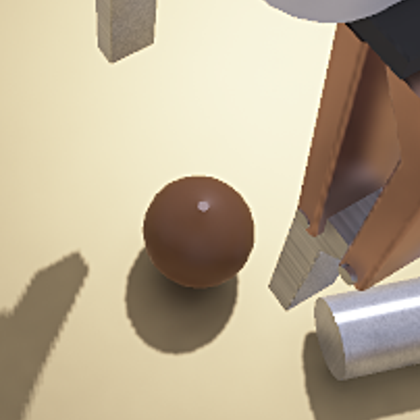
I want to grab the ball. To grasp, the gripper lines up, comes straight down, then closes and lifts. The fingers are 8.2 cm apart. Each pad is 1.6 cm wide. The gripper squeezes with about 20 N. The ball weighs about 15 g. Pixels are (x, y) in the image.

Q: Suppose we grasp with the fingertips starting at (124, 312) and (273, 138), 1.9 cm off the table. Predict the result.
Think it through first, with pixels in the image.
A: Way in: clear.
The fingers overlap it by 1.7 cm from their tips.
Width at the pads: 3.6 cm
Once gripped, the pads press on it about 5° from head-on.
Weight: about 15 g
Center of mass: (198, 231), 0.1 cm horizontally from the middle of where it's gripped
The pads can hold that.
Answer: It's held firmly, and lifts cleanly.
